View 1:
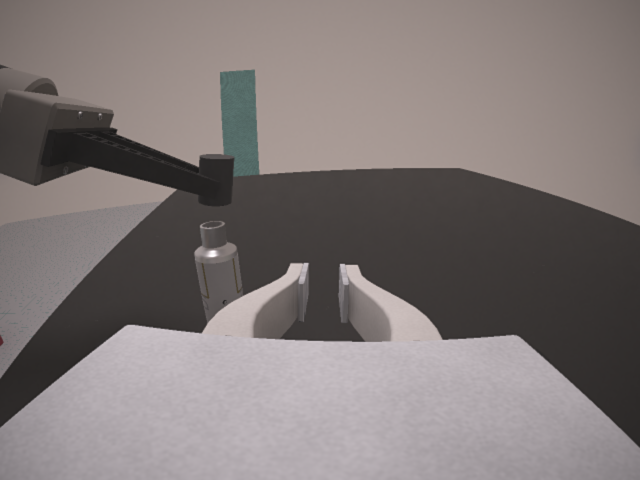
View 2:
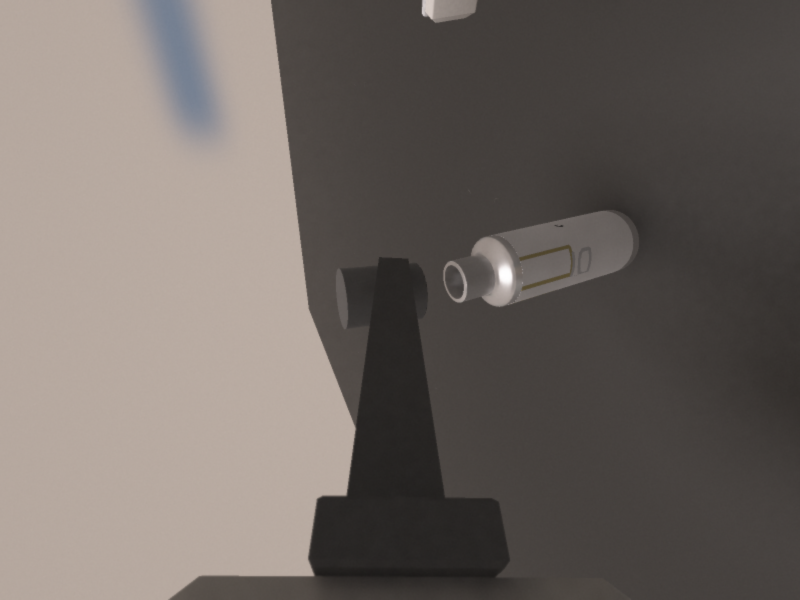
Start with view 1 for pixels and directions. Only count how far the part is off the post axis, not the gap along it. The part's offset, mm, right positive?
4 mm
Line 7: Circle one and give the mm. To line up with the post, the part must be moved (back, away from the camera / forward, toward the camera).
Forward, toward the camera, 3 mm
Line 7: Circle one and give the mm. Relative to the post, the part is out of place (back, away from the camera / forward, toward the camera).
Back, away from the camera, 3 mm
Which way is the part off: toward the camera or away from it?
Away from the camera, 3 mm.
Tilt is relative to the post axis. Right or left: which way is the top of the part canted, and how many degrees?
Right, 7 degrees
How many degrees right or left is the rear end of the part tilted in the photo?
7° right.
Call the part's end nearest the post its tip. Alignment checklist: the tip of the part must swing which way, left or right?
right
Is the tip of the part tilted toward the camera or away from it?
away
